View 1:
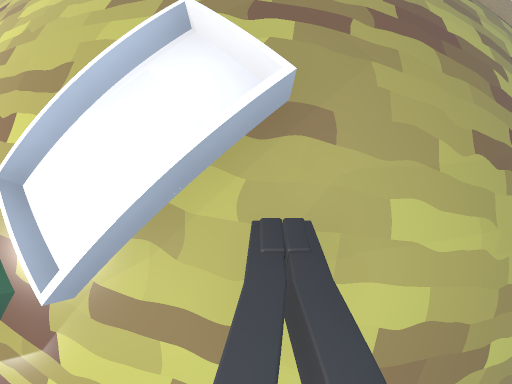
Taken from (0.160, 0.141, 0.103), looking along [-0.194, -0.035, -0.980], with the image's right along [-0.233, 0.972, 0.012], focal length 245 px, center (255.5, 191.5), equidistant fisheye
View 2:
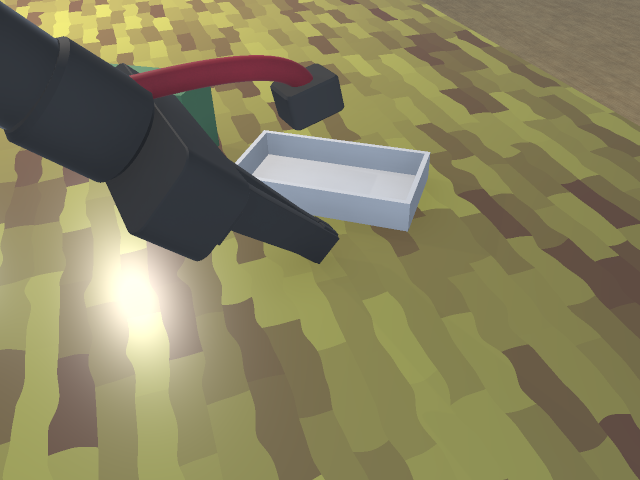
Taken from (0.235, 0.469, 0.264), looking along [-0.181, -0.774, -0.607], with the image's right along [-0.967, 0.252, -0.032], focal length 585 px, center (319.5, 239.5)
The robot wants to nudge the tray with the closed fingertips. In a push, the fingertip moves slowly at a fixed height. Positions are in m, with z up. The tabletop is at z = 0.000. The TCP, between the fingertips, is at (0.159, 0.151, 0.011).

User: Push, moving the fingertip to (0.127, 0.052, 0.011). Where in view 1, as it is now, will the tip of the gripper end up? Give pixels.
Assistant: (95, 124)

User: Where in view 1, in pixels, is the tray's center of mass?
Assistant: (117, 137)

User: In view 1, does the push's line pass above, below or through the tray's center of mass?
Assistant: Through it

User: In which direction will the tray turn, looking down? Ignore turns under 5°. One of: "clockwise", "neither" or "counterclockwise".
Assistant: neither

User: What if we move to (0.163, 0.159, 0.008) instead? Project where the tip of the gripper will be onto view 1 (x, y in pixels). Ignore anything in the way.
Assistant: (296, 258)

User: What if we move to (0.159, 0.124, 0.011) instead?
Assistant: (209, 227)
